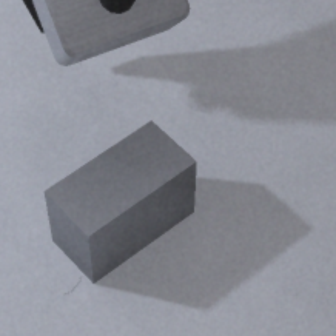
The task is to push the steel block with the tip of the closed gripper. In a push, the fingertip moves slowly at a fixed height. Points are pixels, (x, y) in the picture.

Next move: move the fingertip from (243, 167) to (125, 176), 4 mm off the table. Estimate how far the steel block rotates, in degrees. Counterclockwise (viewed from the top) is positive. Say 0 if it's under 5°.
40
